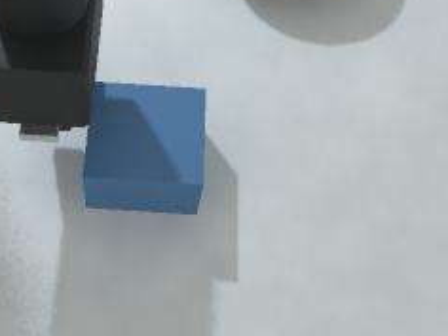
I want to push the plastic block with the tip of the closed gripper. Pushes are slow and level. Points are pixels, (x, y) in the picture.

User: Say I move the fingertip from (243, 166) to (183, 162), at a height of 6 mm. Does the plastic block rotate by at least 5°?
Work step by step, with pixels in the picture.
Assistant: In the picture, it goes mostly left.
The center of mass is at (145, 148). Projected to the push's height, it's at (144, 160).
The push's line passes through the center of mass.
Pushing left, through the center of mass, slides it with almost no turn.
Answer: No.
